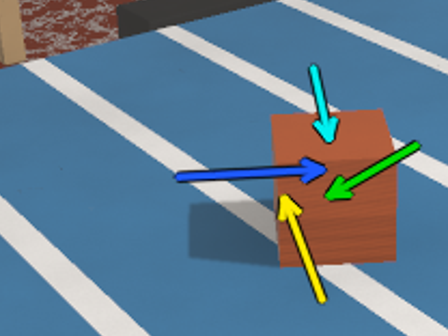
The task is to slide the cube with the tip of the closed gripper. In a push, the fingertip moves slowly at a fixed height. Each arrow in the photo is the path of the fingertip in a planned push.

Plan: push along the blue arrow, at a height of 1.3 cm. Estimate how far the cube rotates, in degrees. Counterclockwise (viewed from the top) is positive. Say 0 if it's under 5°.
-32
